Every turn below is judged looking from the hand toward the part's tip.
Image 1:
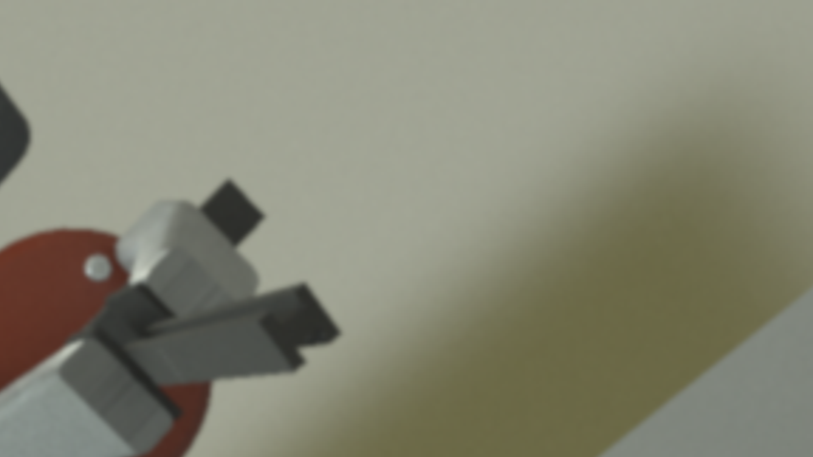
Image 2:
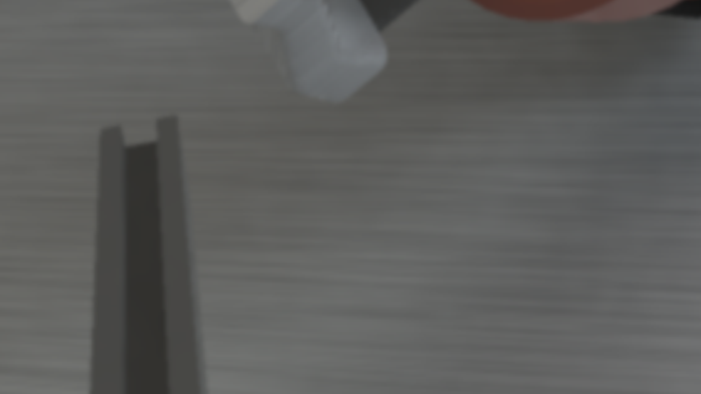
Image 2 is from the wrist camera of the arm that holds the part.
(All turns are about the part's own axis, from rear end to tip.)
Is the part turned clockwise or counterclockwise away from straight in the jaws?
counterclockwise

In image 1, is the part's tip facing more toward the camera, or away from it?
toward

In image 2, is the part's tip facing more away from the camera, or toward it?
away
